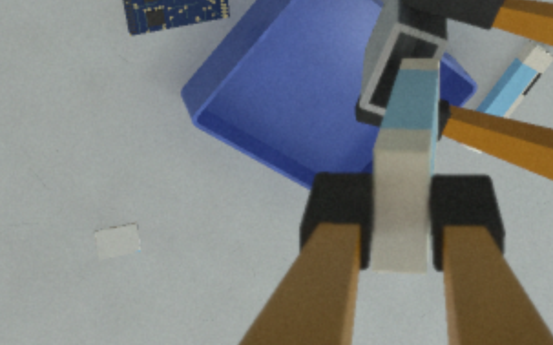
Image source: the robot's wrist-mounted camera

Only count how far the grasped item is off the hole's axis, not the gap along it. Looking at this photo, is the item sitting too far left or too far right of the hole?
It's sitting too far right.
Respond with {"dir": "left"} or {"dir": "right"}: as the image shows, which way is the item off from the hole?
{"dir": "right"}
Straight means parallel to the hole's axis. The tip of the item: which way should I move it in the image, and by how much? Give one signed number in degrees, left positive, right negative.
2.6°
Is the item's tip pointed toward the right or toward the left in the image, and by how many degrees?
Toward the right, 2.6°
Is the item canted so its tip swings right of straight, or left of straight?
Right
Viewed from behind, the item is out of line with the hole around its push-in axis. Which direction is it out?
Counterclockwise
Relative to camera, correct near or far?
Near
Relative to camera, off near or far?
Far
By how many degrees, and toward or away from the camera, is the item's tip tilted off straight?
18.6 degrees, away from the camera.
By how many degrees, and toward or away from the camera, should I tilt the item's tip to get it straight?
18.6 degrees, toward the camera.
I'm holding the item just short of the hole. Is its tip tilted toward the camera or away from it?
Away from the camera.
